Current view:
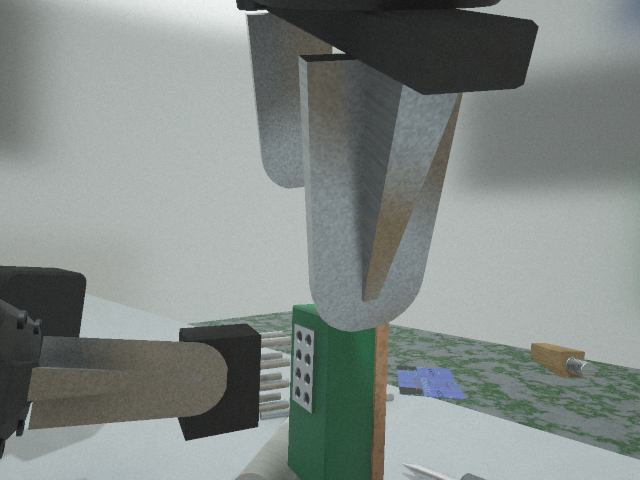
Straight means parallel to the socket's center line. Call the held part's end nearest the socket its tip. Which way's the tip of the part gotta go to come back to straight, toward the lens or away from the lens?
Away

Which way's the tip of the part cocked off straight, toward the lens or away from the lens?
Toward

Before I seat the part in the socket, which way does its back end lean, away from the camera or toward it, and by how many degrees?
Away from the camera, by 4 degrees.

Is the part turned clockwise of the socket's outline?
Yes.

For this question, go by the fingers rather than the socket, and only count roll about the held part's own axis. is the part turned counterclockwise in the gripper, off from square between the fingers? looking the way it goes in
no

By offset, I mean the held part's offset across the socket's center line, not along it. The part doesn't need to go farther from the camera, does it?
Yes, it does.
